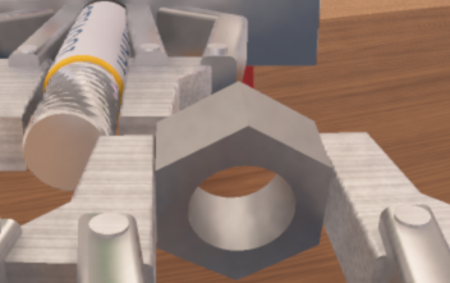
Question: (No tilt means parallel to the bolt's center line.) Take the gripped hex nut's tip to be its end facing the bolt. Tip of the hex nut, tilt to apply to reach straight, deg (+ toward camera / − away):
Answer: -7°
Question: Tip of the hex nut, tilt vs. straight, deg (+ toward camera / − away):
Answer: 7°
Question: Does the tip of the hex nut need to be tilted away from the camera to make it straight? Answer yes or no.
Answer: yes
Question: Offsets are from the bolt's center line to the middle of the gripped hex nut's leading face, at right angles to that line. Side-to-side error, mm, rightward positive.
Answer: 28 mm
